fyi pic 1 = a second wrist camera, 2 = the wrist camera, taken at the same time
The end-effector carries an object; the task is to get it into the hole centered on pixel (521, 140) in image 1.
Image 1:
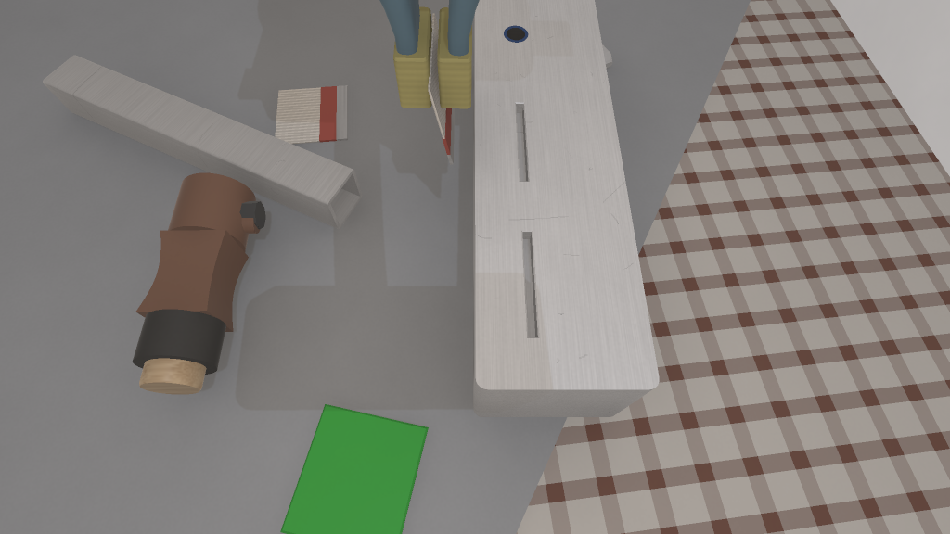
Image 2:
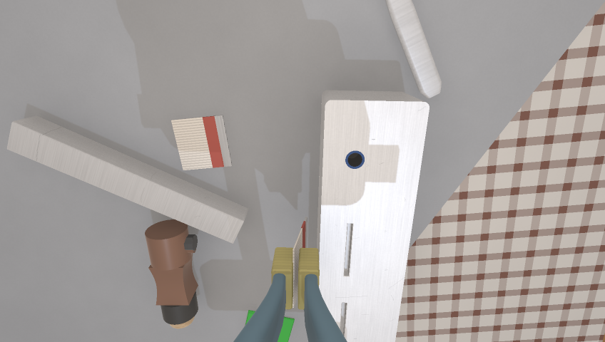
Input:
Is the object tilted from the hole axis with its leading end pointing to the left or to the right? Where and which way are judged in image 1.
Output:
right
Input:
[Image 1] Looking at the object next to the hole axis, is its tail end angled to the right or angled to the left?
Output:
left
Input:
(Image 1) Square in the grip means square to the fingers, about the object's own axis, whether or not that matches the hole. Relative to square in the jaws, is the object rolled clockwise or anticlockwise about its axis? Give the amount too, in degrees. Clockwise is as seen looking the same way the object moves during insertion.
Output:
0°
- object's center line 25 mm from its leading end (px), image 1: (432, 52)
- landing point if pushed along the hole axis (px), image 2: (305, 242)
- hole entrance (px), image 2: (348, 250)
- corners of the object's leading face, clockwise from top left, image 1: (452, 94), (455, 93), (453, 163), (450, 164)
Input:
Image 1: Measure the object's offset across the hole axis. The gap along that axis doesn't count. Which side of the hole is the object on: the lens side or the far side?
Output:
the far side
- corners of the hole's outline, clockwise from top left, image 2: (347, 223), (352, 223), (348, 276), (344, 276)
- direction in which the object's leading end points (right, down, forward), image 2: [0.18, -0.32, 0.93]
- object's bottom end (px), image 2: (305, 243)
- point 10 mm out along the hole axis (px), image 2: (350, 264)
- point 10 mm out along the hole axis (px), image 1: (525, 113)
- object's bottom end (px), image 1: (452, 127)
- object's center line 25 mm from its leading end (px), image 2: (293, 278)
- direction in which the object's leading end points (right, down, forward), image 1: [0.15, 0.46, 0.88]
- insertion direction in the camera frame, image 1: [-0.03, 0.45, 0.89]
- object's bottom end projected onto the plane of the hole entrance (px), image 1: (452, 128)
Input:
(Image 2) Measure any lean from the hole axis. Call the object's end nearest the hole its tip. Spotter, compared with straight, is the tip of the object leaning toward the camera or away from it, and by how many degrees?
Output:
Away from the camera, 2°
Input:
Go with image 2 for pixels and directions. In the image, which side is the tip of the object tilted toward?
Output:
Right
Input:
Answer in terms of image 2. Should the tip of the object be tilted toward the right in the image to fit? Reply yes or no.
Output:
no
